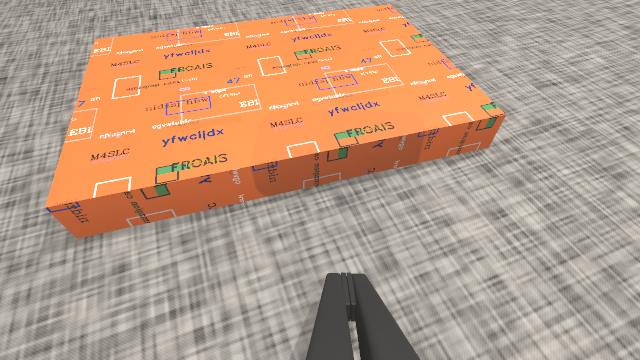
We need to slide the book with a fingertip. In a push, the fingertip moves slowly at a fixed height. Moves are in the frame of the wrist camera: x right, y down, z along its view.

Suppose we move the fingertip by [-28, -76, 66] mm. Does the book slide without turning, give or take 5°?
Yes

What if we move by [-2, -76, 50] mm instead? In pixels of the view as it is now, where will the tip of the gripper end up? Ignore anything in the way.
[333, 104]

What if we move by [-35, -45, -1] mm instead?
[248, 157]

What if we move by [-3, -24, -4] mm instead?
[337, 213]

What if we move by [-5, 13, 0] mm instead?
[332, 314]

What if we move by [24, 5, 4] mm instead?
[408, 288]

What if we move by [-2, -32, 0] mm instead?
[339, 193]
